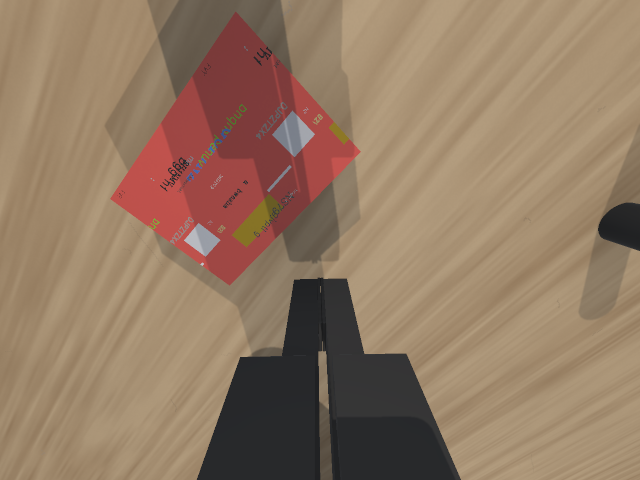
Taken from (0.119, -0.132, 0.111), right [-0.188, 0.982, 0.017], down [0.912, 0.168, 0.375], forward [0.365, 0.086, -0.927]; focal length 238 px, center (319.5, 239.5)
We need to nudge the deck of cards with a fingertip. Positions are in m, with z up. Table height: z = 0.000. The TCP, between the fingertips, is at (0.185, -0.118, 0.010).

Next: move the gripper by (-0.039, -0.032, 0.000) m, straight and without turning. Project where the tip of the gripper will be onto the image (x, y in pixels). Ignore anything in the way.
(264, 203)

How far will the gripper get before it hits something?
About 0.022 m

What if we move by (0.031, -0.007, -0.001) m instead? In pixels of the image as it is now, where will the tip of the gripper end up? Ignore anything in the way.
(297, 332)

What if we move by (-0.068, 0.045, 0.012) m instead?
(478, 170)
